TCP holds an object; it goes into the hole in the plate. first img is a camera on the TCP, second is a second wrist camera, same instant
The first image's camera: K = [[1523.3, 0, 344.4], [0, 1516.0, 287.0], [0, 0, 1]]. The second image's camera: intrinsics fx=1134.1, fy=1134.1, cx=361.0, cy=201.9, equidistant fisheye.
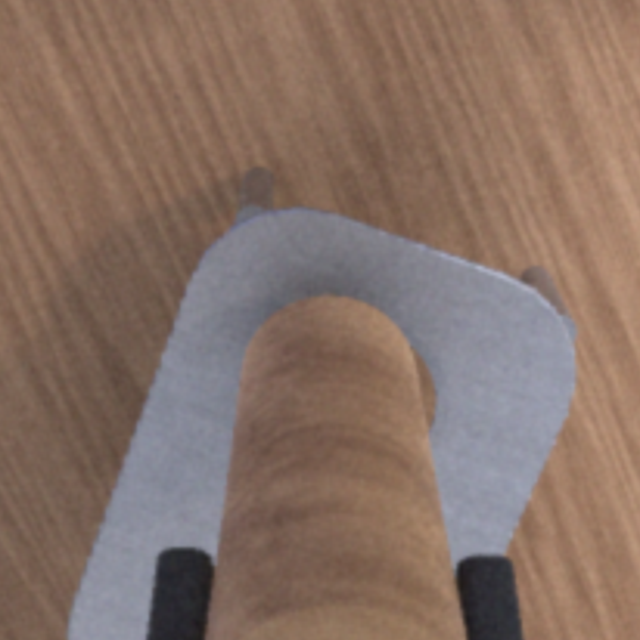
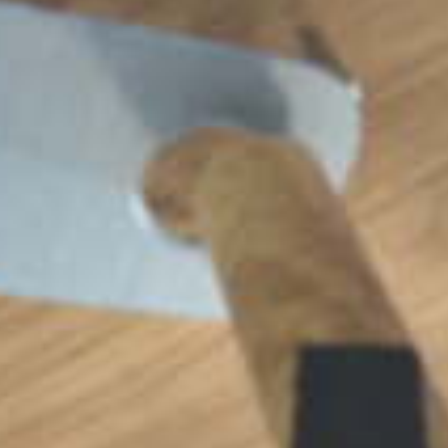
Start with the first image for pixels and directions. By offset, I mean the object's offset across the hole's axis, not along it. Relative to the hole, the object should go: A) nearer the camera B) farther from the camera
B
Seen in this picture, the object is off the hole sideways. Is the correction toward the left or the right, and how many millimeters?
Toward the right, 3.0 mm
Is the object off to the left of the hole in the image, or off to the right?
It's off to the left.
